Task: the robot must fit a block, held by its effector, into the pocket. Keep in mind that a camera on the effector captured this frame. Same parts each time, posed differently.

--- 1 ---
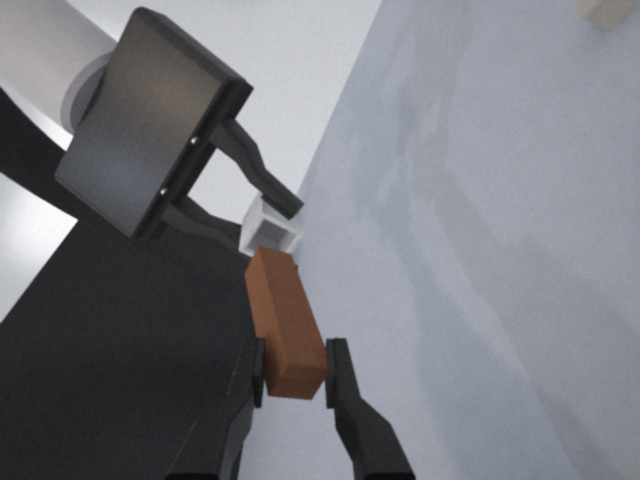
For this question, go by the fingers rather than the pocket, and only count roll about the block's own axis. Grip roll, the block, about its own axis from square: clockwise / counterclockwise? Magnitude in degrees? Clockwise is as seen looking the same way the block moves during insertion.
23° clockwise
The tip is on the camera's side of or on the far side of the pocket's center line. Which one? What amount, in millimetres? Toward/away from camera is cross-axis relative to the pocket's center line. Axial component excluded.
3.8 mm to the far side
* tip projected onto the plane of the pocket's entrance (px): (267, 248)

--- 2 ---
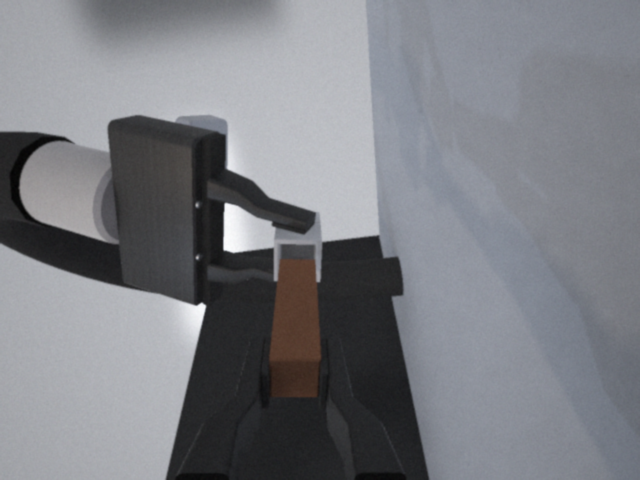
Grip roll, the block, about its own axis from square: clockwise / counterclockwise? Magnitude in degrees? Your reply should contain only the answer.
0°
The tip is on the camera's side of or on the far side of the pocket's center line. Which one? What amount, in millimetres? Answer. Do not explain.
0.0 mm
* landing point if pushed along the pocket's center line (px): (297, 261)

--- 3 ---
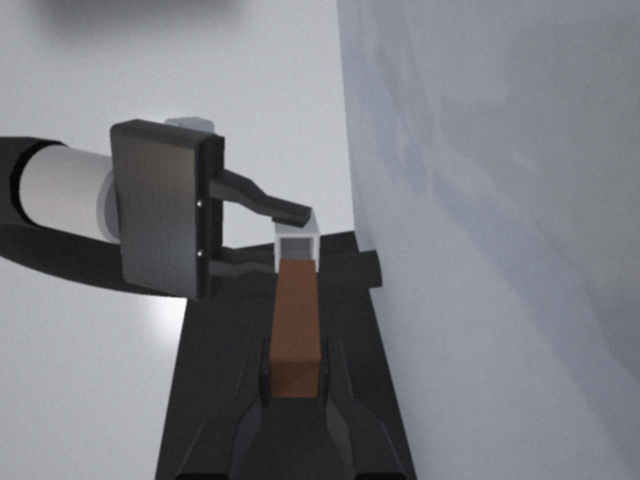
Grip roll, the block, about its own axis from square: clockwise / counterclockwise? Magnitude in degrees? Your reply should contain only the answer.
0°
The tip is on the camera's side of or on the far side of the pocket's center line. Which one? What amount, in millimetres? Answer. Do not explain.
4.7 mm to the camera's side
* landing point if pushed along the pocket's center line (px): (293, 246)

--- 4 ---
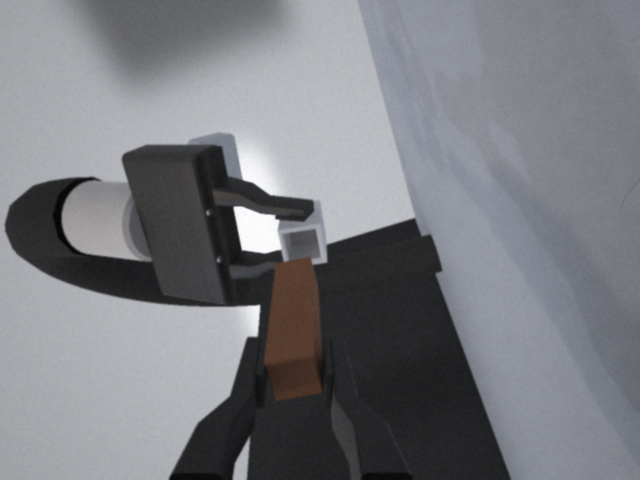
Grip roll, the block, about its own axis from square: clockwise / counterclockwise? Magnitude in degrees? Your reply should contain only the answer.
14° counterclockwise
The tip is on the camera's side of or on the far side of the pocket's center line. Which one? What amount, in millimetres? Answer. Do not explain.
2.0 mm to the camera's side
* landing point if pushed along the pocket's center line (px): (299, 243)

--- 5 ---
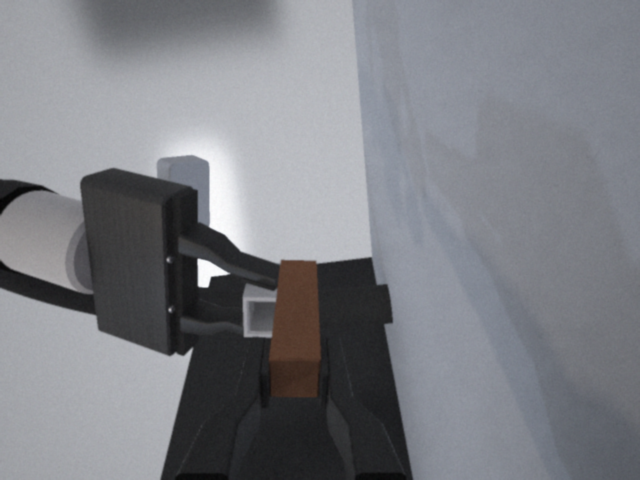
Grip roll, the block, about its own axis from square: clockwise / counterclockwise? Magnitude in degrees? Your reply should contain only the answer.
0°
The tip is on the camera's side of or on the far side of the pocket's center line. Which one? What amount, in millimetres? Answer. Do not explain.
28.8 mm to the camera's side
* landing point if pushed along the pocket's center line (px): (298, 272)

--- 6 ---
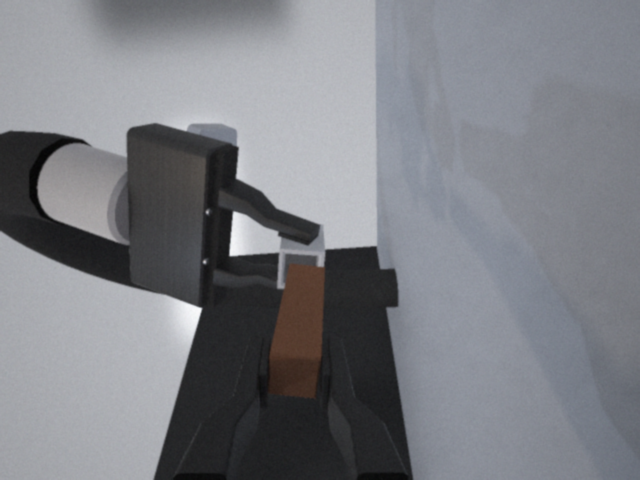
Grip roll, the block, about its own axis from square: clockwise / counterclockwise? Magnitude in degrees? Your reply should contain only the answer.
3° clockwise
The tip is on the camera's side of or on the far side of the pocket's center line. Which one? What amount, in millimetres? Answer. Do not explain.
6.7 mm to the camera's side
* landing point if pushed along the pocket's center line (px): (306, 260)

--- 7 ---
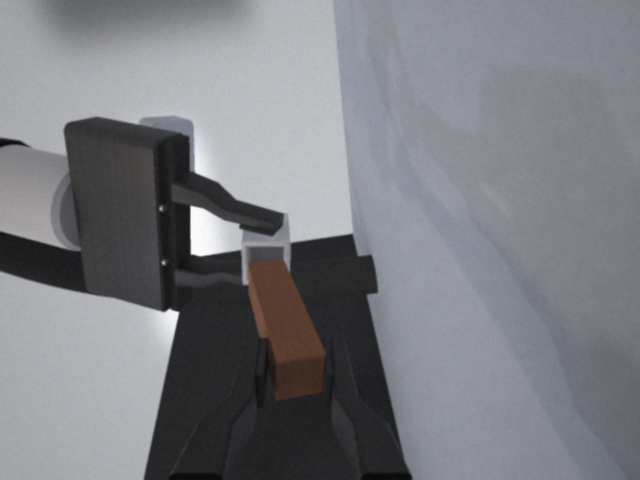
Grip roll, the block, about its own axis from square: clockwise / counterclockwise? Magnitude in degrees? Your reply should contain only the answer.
0°
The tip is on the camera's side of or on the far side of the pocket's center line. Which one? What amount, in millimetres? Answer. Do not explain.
0.0 mm
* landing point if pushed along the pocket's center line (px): (266, 263)
